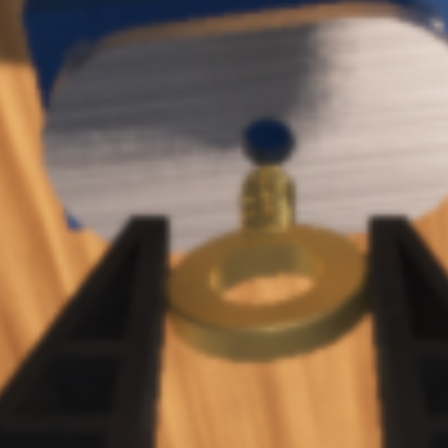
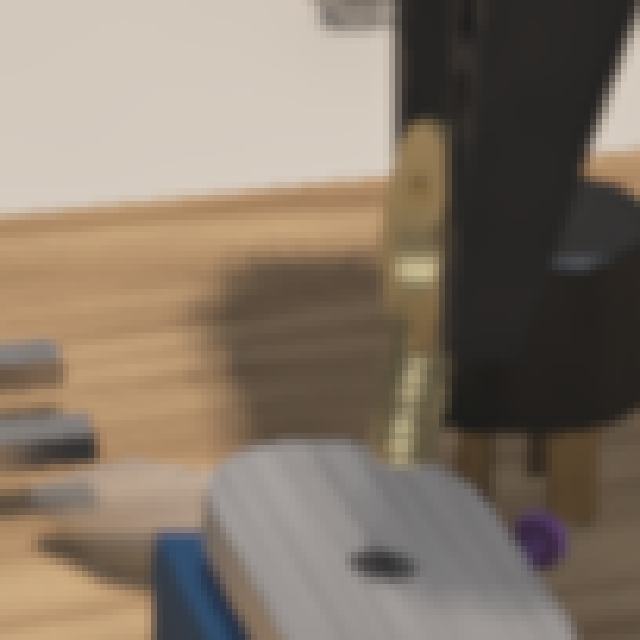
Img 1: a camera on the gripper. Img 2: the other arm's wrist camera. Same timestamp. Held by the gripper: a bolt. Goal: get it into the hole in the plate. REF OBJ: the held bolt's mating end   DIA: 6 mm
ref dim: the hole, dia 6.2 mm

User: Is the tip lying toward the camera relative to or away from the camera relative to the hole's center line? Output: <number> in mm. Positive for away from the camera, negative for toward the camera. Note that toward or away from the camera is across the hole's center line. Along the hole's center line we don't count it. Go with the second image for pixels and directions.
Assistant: 0
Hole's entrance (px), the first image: [267, 143]
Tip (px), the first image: [267, 189]
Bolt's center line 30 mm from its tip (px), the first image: [268, 343]
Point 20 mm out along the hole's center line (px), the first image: [268, 231]
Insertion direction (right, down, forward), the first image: [0.00, -0.51, 0.86]
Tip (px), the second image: [401, 455]
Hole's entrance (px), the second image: [383, 565]
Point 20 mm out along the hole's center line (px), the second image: [415, 362]
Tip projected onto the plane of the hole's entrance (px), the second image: [383, 565]
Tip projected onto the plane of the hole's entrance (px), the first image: [267, 143]
